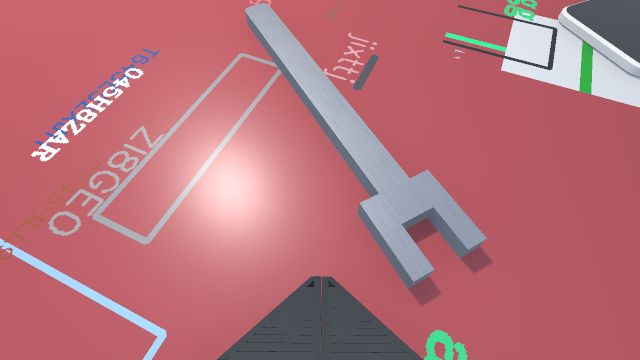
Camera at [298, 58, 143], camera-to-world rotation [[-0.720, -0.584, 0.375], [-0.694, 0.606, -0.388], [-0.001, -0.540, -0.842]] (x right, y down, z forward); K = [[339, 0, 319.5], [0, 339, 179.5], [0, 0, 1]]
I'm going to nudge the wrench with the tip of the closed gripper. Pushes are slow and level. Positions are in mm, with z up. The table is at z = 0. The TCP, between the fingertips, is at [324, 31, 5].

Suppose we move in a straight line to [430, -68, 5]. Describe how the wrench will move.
It slides, and turns clockwise by about 10° (seen from above).

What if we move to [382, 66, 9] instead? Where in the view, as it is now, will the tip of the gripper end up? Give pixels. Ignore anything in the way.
[161, 247]
